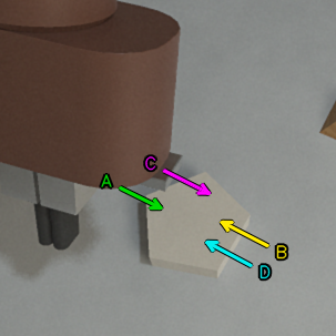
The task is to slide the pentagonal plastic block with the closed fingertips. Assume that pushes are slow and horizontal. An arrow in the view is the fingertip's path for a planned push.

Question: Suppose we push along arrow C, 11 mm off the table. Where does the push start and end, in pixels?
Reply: From (164, 170) to (208, 193)

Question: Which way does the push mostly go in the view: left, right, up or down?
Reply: right

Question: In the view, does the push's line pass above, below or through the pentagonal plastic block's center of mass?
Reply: Above it

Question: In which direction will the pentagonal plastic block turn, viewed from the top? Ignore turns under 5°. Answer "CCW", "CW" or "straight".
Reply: CW
